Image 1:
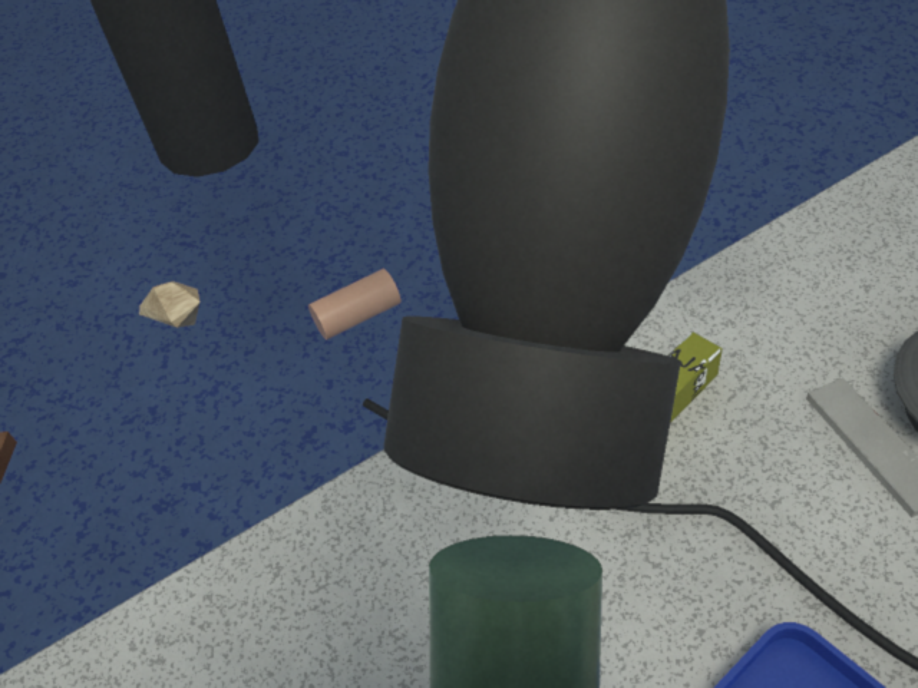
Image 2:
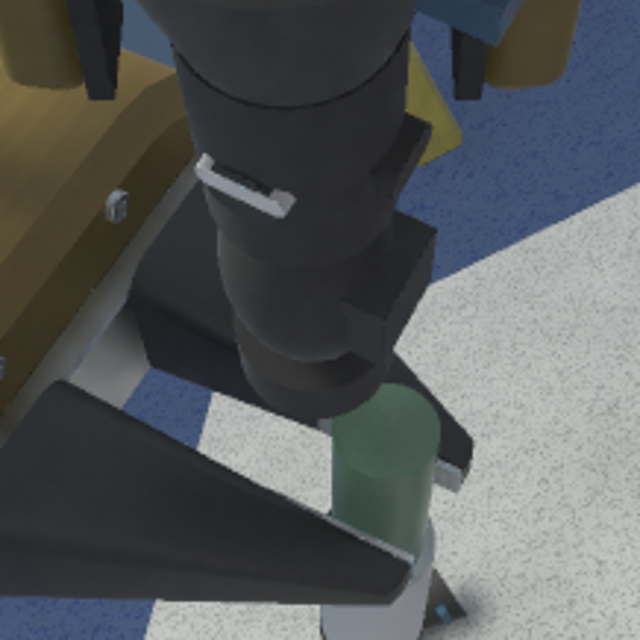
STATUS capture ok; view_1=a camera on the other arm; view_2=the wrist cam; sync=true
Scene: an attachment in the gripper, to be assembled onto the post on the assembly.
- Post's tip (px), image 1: (515, 565)
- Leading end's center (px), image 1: (519, 469)
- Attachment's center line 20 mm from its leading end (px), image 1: (562, 200)
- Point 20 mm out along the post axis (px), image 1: (517, 341)
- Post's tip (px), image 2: (386, 430)
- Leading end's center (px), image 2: (316, 348)
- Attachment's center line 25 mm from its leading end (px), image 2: (309, 258)
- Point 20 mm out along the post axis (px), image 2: (392, 351)
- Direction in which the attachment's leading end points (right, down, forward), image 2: [0.02, 0.28, 0.96]
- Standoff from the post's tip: 12 mm
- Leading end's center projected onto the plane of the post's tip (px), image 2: (317, 394)
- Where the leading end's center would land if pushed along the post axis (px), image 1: (517, 621)

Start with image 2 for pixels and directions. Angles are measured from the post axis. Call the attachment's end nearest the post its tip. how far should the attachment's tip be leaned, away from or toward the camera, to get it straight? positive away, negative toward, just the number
-9°

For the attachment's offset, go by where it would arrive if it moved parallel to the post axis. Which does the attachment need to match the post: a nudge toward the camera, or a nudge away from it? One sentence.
It needs a nudge toward the camera.

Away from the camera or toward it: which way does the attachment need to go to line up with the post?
toward

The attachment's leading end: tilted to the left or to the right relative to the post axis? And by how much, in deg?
1° right

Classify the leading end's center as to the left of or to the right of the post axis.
Left

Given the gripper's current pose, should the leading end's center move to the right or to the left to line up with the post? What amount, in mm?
10 mm right
